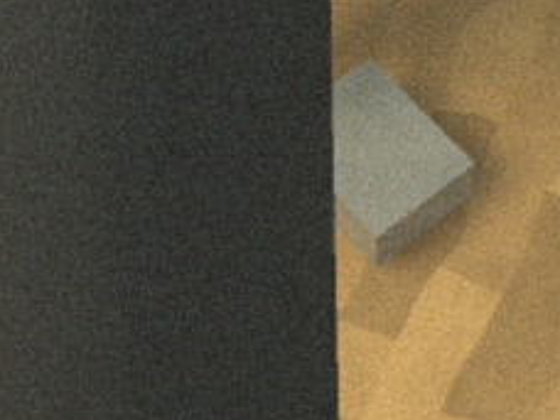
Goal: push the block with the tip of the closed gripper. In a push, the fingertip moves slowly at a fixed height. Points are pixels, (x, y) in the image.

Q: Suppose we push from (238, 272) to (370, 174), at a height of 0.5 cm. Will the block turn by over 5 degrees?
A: No.

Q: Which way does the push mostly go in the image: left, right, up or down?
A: right
